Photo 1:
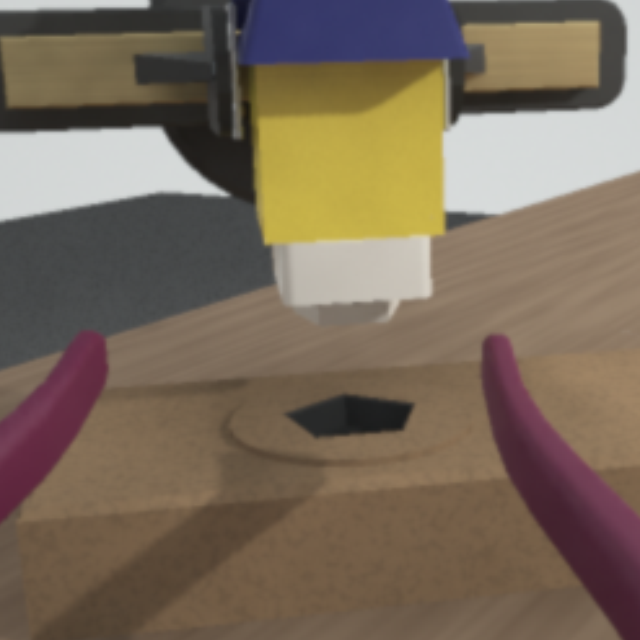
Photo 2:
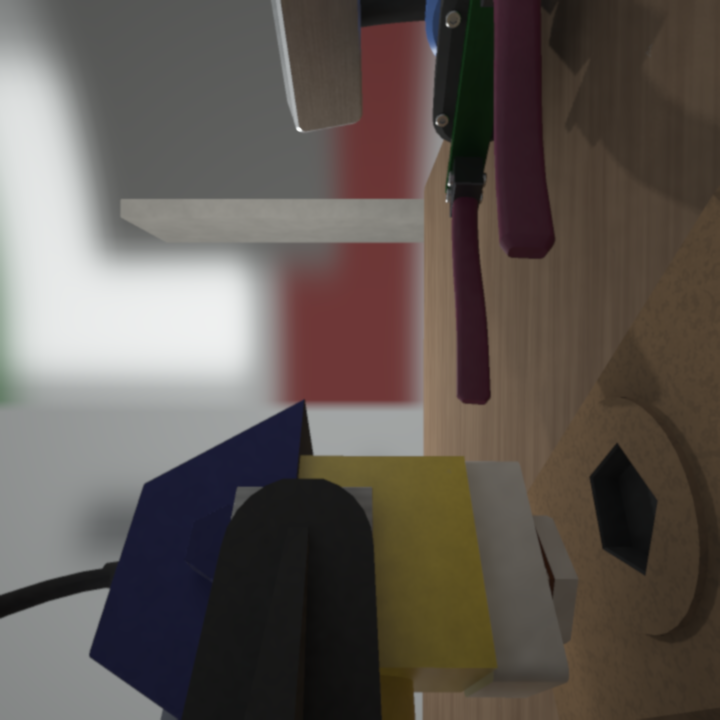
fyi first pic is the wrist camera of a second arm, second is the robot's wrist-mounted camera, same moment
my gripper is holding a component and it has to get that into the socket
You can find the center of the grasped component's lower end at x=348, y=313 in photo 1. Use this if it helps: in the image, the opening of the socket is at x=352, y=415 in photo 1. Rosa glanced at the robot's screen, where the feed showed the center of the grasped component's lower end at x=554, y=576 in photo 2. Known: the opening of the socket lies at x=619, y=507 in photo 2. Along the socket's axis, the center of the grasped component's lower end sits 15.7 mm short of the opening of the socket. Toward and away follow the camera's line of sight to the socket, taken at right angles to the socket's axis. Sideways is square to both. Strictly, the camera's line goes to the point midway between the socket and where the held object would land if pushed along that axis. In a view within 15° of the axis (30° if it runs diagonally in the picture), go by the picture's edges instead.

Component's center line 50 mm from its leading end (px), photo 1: x=337, y=34
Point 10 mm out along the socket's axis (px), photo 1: x=350, y=361
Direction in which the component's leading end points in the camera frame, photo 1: [0.02, 0.96, 0.26]
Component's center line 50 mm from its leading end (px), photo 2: x=279, y=575
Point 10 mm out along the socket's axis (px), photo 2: x=569, y=507
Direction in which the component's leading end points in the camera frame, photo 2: [1.00, 0.00, 0.00]
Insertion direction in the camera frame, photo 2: [1.00, 0.00, 0.00]
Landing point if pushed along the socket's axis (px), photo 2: x=640, y=576
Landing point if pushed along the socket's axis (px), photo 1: x=352, y=393
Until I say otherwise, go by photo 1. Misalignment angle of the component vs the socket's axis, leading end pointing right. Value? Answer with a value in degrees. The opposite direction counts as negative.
0
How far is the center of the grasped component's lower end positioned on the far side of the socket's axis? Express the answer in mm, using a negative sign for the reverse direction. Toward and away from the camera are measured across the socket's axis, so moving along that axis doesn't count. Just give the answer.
+12.4
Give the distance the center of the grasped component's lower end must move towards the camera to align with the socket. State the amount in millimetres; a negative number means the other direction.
+12.4
